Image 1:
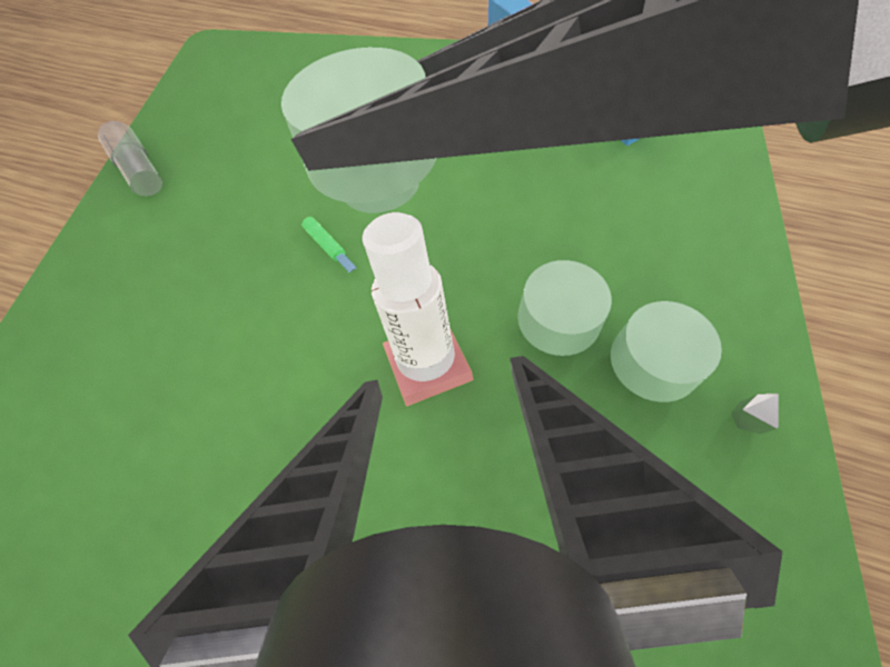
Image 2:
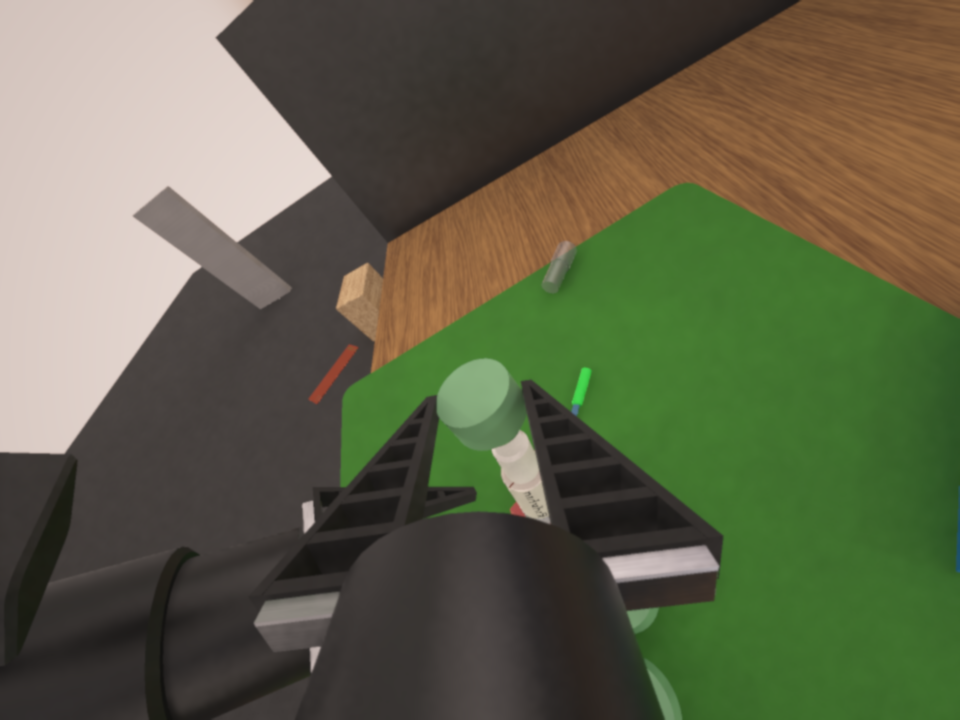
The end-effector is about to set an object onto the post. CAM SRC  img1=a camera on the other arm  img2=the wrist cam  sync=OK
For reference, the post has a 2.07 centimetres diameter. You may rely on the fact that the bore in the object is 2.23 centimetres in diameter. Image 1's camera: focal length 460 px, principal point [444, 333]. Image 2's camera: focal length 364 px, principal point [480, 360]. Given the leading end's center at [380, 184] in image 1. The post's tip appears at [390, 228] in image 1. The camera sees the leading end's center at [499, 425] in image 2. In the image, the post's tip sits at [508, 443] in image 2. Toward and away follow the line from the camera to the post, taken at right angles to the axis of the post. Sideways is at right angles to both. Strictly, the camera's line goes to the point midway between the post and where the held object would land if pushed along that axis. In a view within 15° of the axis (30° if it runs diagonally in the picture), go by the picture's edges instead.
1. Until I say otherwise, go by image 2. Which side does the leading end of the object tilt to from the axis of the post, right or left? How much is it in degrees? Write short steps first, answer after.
Leading end at [499, 425]
30 mm back along its center line: [472, 392]
If it were straight, that would be at [478, 387]
The difference has a component of 8.0 px left
At about 2.21 px/mm, that's 8.0 / 2.21 = 3.6 mm
Its rear end leans asin(3.6 / 30) = 7° that way, so its leading end points right
So: Right, 7°
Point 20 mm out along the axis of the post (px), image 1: [377, 177]
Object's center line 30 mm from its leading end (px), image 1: [354, 92]
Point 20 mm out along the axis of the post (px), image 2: [497, 421]
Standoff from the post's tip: 17.5 mm
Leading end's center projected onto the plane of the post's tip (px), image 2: [509, 443]
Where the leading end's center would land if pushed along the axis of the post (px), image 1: [392, 228]
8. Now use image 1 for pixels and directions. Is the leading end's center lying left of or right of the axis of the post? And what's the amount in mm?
Right, 0.5 mm
